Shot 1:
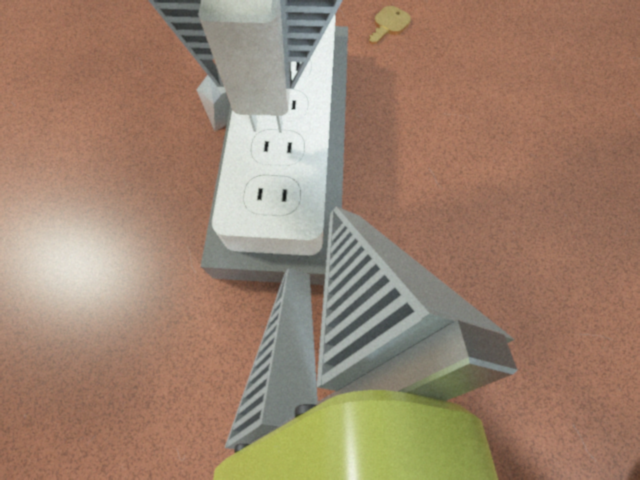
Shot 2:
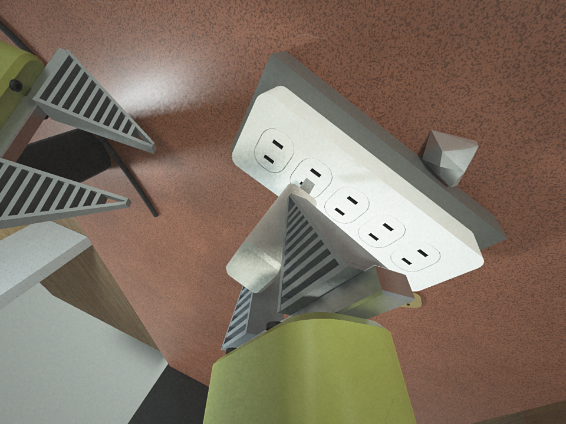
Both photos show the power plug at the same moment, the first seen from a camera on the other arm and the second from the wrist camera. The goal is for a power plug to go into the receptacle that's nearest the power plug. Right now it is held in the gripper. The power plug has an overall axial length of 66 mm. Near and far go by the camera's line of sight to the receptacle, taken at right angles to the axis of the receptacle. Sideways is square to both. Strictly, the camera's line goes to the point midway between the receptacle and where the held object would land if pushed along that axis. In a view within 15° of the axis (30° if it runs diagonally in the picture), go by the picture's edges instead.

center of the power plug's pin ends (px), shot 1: (268, 127)
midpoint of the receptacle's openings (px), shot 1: (277, 147)
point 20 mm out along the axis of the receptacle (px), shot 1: (273, 122)
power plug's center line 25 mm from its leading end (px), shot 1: (260, 91)
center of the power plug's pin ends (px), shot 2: (304, 188)
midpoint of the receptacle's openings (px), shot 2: (310, 179)
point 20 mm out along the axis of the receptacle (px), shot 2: (301, 195)
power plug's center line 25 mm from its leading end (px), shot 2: (289, 212)
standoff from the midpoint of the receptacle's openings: 16.8 mm
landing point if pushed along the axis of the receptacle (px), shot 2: (311, 175)
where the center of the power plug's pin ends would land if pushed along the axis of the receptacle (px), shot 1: (272, 147)
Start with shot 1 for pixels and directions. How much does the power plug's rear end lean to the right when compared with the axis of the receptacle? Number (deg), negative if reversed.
-1
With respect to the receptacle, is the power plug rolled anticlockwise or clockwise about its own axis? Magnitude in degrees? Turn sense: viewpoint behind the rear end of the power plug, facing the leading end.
anticlockwise, 1°
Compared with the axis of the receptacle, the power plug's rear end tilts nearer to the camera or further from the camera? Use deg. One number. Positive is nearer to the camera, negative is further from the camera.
2
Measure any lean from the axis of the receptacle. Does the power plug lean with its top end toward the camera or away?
toward
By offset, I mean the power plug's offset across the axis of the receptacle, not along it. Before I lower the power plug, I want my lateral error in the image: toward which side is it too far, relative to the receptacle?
The left.
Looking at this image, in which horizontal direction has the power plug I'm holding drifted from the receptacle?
To the left.
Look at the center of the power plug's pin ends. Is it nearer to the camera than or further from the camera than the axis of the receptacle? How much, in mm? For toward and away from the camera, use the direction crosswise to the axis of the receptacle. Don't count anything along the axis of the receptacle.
0.0 mm
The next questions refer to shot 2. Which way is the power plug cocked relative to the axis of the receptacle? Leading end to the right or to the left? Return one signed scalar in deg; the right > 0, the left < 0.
2
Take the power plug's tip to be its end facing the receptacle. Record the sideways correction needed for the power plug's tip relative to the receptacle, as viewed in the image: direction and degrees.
Left, 2°
